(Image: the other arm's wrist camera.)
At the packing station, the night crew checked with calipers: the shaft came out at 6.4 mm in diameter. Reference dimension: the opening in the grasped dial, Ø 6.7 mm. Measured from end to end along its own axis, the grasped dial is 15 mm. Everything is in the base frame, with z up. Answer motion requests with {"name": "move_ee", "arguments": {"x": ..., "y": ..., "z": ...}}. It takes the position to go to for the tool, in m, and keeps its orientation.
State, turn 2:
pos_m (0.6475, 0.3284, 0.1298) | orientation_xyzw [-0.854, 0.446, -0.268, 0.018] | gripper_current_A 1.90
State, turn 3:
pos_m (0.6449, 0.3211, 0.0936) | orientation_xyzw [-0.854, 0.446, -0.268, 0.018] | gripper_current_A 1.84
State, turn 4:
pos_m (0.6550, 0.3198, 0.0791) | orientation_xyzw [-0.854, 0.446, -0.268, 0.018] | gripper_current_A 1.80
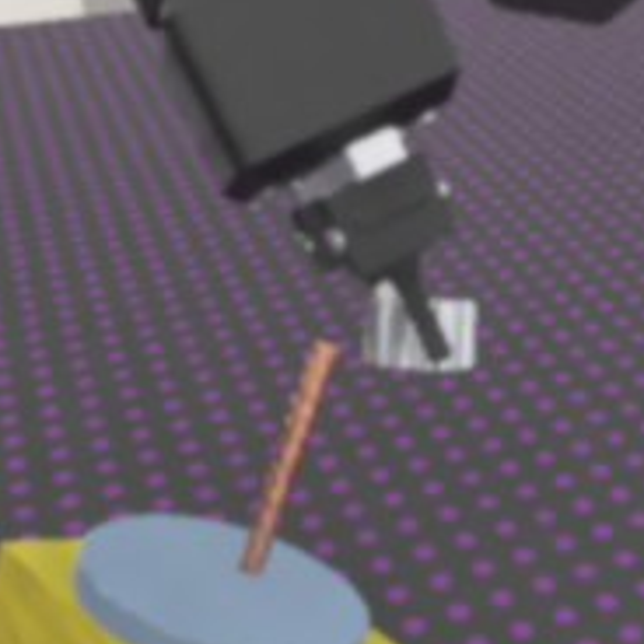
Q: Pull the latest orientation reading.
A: [-0.854, 0.446, -0.268, 0.018]
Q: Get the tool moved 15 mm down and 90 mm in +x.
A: {"name": "move_ee", "arguments": {"x": 0.7450, "y": 0.3198, "z": 0.0641}}
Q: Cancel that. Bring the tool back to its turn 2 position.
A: {"name": "move_ee", "arguments": {"x": 0.6475, "y": 0.3284, "z": 0.1298}}
